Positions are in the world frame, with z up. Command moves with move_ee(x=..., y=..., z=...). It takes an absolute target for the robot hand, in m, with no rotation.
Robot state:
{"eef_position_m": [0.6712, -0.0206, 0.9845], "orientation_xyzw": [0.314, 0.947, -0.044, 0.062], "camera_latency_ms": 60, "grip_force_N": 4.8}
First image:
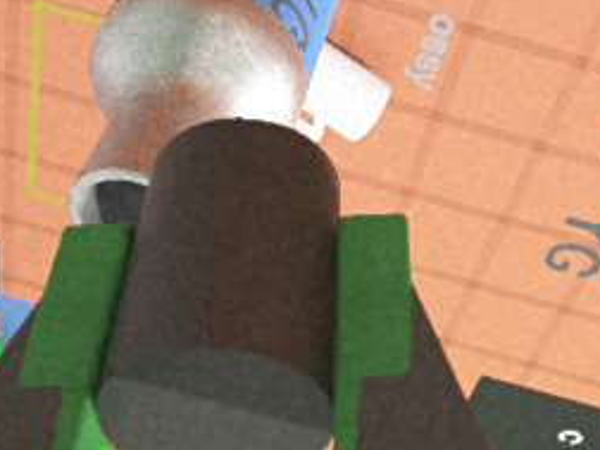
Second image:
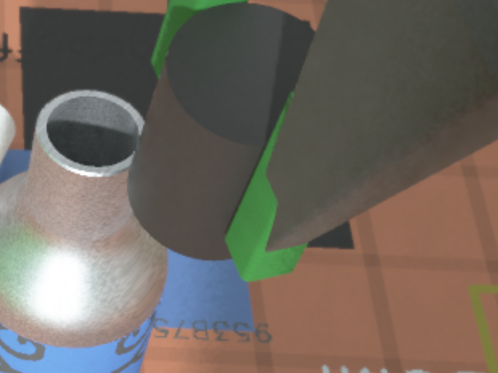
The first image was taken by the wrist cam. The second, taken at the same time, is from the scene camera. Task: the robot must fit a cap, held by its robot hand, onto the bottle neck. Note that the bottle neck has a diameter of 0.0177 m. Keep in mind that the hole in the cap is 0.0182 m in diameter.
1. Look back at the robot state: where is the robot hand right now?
[0.6712, -0.0206, 0.9845]
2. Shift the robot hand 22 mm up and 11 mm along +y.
move_ee(x=0.6712, y=-0.0096, z=1.0065)
